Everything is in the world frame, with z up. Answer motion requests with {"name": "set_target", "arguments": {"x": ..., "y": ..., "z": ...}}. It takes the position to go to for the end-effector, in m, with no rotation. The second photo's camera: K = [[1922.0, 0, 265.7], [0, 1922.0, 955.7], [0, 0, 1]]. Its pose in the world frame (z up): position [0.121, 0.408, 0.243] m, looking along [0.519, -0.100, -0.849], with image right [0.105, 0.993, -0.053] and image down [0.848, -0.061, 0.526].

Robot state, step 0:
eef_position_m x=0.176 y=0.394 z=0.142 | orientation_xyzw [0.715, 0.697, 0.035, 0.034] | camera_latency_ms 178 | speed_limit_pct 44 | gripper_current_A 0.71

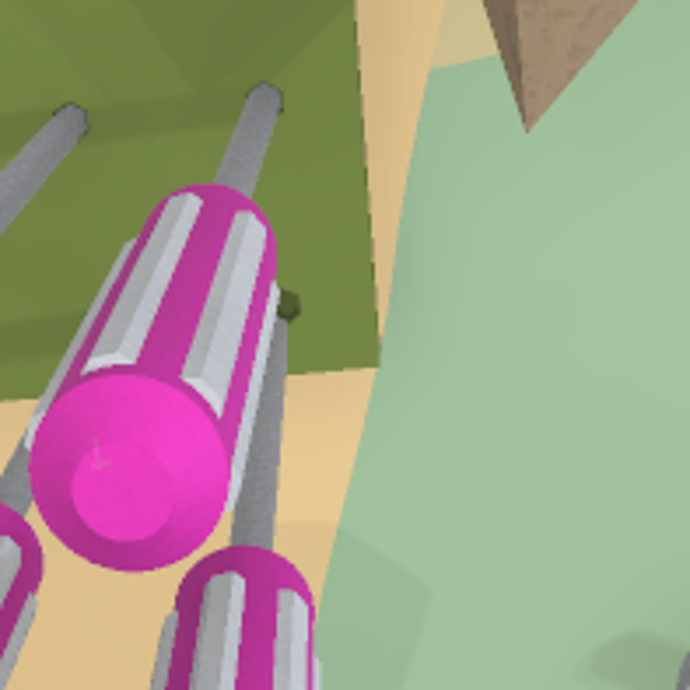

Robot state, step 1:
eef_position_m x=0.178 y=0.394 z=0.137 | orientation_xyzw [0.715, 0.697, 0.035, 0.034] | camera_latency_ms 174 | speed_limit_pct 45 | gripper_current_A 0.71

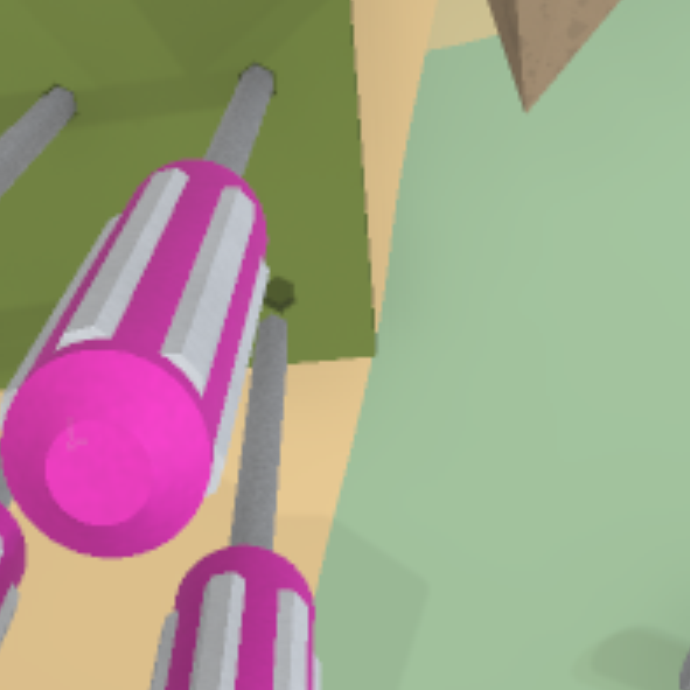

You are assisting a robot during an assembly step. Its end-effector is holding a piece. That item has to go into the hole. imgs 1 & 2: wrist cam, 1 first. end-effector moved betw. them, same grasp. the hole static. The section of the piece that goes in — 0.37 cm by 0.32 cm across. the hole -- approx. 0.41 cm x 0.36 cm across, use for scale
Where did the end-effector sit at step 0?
x=0.176 y=0.394 z=0.142
